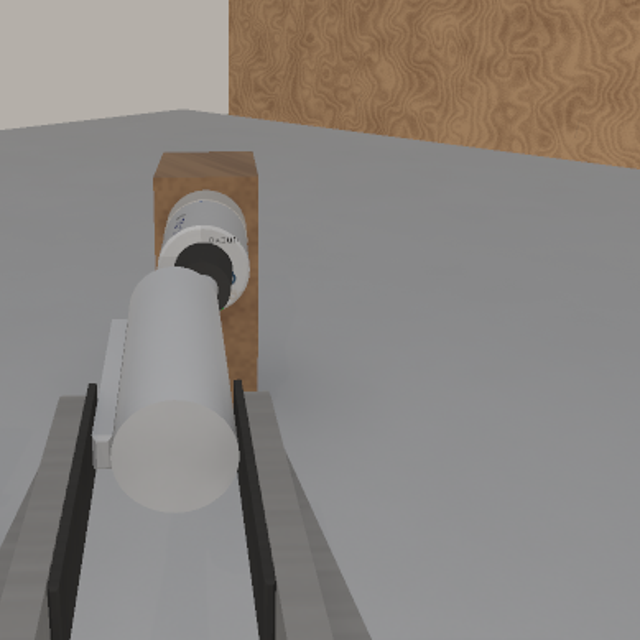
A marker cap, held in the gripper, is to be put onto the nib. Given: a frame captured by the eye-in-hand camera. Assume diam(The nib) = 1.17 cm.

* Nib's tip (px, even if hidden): [201, 304]
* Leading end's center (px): [174, 307]
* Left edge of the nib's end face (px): [191, 302]
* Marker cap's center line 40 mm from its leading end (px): [174, 443]
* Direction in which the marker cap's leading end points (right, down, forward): [-0.02, -0.26, 0.97]
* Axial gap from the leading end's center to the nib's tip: 2 mm
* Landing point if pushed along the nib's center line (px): [174, 303]
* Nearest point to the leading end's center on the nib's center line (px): [200, 307]

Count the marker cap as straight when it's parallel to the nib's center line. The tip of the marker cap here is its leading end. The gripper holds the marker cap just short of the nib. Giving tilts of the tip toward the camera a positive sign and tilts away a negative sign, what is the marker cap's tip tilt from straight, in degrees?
+2°

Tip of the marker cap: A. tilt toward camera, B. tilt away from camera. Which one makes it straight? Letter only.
B

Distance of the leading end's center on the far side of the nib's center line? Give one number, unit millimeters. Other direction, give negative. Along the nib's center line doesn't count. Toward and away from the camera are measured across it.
1

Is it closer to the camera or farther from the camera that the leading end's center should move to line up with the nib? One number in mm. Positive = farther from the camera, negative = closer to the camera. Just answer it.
-1

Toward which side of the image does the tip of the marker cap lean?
Left

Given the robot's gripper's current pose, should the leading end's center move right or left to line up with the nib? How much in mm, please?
Right, 5 mm

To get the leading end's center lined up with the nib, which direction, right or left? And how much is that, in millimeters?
Right, 5 mm
